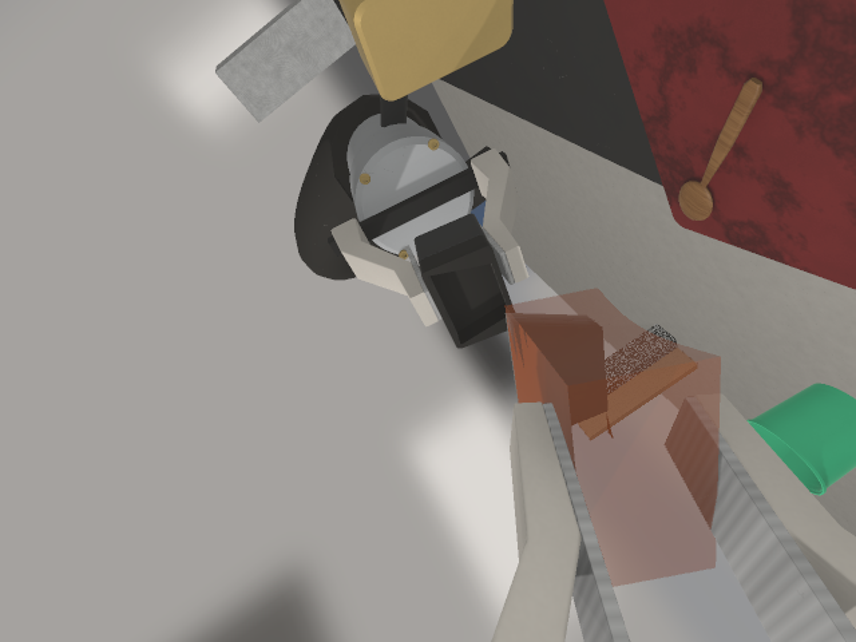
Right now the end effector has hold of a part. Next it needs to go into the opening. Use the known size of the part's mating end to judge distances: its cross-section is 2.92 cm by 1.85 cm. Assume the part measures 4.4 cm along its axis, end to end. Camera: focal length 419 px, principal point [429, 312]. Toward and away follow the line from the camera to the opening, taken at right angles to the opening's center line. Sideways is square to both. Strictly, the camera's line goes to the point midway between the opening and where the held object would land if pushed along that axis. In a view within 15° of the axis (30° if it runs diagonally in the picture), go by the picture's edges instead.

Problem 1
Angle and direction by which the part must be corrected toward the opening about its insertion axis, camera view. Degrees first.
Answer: 13° counterclockwise

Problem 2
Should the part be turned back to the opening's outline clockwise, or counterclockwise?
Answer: counterclockwise

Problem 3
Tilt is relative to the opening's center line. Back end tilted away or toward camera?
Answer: toward

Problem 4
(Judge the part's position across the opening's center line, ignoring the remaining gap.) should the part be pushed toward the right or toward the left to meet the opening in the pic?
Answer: toward the left

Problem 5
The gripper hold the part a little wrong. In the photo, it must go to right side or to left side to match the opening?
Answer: Left side

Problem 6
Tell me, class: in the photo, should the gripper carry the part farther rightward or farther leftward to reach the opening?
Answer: It should carry it farther leftward.
